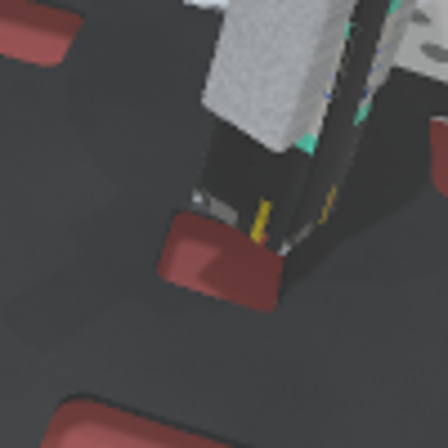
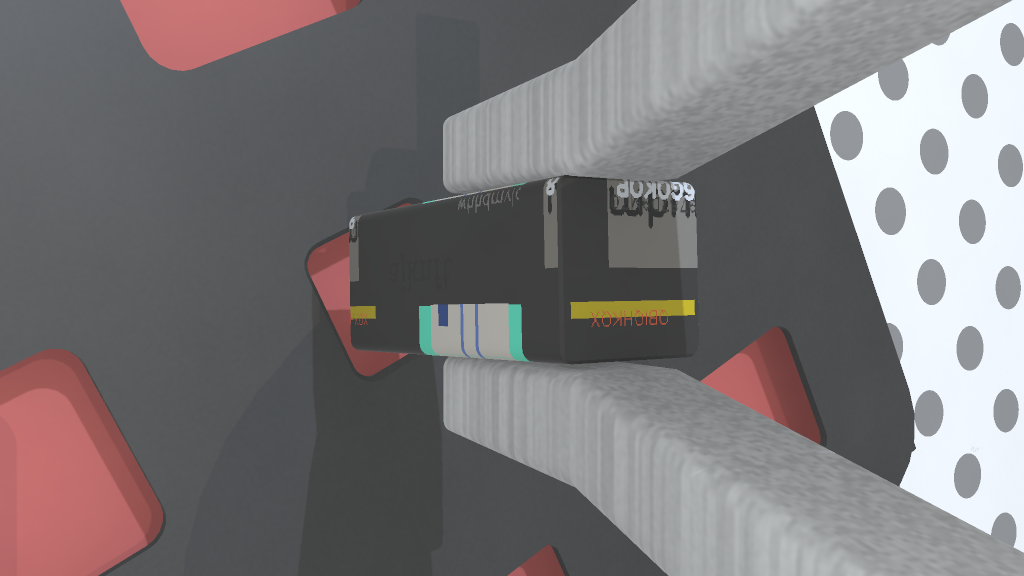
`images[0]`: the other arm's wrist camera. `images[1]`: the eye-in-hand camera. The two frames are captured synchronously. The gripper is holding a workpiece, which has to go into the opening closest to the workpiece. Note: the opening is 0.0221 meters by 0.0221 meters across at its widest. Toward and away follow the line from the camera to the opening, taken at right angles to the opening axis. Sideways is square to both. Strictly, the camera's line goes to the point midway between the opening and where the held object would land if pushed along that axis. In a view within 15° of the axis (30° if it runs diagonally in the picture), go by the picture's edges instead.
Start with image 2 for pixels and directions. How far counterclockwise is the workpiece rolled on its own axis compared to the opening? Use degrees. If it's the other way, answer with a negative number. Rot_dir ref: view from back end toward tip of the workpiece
-26.2

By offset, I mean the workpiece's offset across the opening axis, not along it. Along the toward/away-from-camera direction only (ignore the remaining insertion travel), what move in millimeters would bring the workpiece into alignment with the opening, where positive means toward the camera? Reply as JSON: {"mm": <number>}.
{"mm": -4.2}

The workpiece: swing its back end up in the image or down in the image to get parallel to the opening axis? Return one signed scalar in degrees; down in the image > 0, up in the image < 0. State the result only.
+0.9

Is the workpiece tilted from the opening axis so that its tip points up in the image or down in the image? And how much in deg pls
0.9 deg down

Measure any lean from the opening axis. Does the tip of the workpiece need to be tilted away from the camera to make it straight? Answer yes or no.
yes

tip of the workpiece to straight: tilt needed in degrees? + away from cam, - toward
+1.7°
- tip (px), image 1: (264,206)
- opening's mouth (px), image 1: (225,254)
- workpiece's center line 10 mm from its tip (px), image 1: (278,158)
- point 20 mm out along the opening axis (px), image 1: (255,166)
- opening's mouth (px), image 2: (392,288)
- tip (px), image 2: (409,282)
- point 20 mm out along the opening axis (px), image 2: (453,287)
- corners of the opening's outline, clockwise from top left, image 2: (302,255), (420,196), (473,318), (364,383)
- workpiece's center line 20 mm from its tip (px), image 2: (483,278)
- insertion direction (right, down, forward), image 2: [-0.53, 0.01, 0.85]
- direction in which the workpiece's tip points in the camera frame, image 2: [-0.55, 0.02, 0.83]
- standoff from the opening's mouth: 14.4 mm
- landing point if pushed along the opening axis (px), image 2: (367,283)
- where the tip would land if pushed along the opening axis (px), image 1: (241,269)
